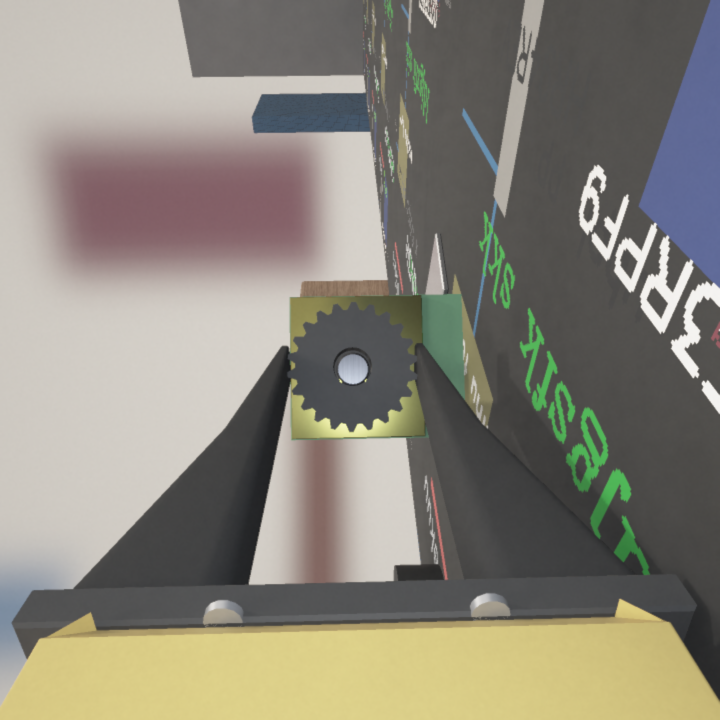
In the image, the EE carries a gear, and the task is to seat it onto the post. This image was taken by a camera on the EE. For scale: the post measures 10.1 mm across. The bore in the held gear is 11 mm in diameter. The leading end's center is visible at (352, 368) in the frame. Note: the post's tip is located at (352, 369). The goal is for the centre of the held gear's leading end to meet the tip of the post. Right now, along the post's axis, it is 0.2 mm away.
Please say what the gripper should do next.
It's lined up and straight, so push it straight on.
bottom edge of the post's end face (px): (352, 383)
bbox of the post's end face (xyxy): [338, 354, 367, 383]
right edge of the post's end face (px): (367, 369)
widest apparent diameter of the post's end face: 29 px
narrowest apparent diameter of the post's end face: 29 px
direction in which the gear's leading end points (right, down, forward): [-0.01, 0.07, 1.00]
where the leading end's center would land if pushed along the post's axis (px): (352, 368)
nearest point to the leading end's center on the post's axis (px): (352, 369)
